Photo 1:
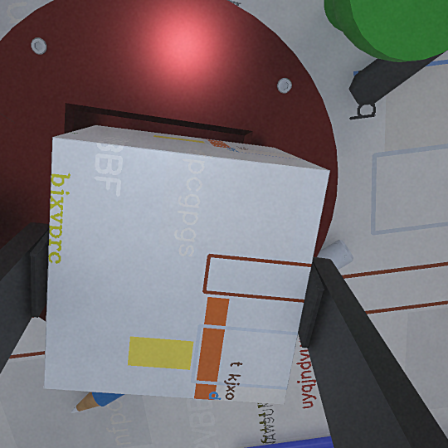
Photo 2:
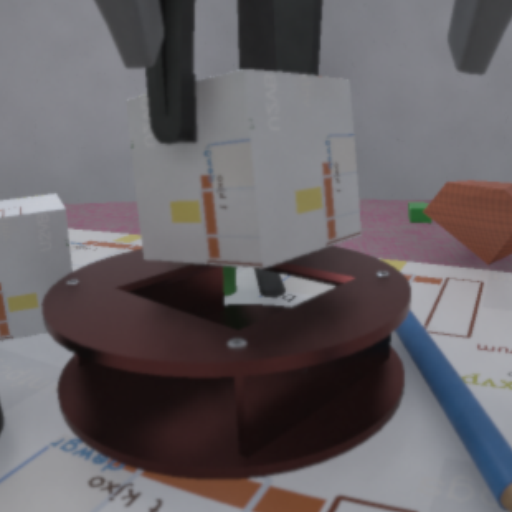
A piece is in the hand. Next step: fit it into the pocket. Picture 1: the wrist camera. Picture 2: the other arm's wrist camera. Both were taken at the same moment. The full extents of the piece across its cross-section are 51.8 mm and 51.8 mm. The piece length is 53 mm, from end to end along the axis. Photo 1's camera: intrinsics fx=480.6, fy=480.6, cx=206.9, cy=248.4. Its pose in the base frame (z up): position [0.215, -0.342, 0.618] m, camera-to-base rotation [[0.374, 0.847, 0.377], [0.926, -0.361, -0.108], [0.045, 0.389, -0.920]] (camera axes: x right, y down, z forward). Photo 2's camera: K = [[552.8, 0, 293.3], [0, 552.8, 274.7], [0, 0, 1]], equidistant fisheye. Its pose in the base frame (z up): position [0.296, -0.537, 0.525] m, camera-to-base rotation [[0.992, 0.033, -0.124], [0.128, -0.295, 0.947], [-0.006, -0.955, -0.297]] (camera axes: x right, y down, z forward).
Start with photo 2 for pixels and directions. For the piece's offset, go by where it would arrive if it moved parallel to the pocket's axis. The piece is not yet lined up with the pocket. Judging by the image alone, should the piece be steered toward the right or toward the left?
Toward the left

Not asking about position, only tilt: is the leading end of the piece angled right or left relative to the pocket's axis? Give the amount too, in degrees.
4° right

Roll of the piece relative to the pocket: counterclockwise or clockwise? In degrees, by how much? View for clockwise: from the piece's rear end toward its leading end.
1° counterclockwise

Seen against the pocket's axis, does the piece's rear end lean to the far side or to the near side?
far side

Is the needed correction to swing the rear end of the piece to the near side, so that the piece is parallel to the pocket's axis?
yes

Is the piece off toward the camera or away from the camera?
away from the camera

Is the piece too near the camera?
No
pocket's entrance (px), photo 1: (150, 206)
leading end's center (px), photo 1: (176, 222)
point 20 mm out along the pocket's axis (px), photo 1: (146, 228)
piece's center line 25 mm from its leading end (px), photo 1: (178, 245)
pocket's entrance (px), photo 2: (235, 282)
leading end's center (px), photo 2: (253, 247)
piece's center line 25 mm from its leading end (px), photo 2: (246, 171)
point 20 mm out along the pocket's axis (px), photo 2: (232, 222)
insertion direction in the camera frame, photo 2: [0.01, 0.95, 0.30]
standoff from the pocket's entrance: 10 mm
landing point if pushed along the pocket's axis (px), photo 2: (254, 276)
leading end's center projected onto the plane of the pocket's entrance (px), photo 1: (177, 212)
